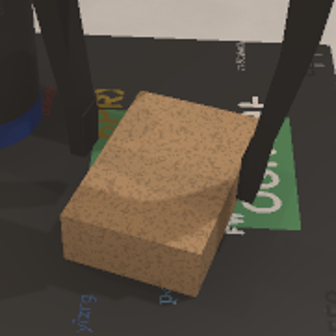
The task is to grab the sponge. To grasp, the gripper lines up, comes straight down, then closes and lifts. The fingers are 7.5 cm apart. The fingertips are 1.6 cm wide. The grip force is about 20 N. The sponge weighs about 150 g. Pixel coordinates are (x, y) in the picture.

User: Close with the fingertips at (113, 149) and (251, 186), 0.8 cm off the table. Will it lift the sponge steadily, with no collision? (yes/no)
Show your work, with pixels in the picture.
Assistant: Way in: clear.
The fingers overlap it by 2.0 cm from their tips.
Width at the pads: 6.5 cm
Once gripped, the pads press on it head-on.
Weight: about 150 g
Center of mass: (166, 186), 2.2 cm horizontally from the middle of where it's gripped
The pads can hold that.
Answer: yes
